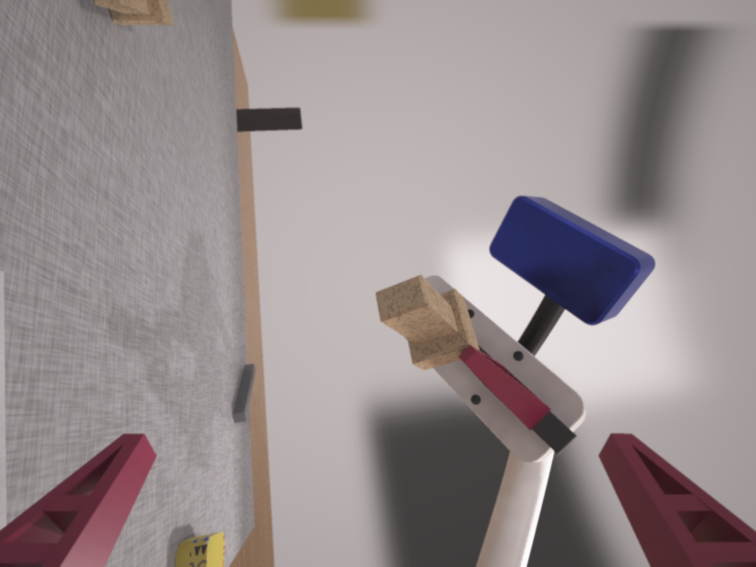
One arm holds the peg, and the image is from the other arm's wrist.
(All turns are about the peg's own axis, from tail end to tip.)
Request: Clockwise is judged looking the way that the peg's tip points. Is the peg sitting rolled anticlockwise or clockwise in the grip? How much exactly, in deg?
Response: Anticlockwise, 30°
